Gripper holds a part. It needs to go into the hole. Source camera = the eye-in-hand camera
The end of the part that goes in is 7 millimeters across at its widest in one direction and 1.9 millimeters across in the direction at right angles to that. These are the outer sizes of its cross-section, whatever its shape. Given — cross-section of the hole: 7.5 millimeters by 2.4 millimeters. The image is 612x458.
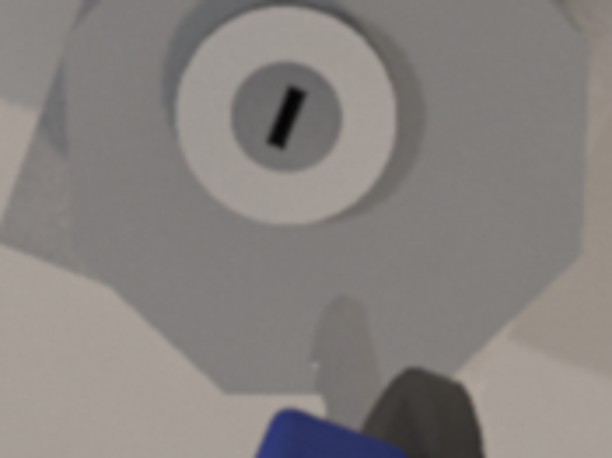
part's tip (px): [331, 322]
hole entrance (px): [286, 117]
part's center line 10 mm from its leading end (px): [341, 377]
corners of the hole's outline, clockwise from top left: [289, 84], [308, 91], [283, 150], [265, 143]
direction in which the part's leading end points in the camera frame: [-0.12, -0.46, 0.88]
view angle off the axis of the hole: 11.2°
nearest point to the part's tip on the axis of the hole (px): [258, 346]
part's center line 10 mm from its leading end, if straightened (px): [330, 361]
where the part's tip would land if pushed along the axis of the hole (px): [335, 101]
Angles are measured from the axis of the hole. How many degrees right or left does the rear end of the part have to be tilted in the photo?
4.4° left.
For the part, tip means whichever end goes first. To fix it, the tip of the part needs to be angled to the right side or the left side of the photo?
It needs to be angled to the right side.
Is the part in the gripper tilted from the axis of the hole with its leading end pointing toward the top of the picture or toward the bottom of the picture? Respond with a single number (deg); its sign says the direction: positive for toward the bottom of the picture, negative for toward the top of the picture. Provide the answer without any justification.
-7.3
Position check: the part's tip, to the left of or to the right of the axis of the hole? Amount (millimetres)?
6 mm right
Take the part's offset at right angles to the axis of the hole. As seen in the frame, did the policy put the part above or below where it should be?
Above
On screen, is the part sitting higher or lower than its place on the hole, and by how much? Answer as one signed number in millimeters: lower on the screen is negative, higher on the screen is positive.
+2 mm
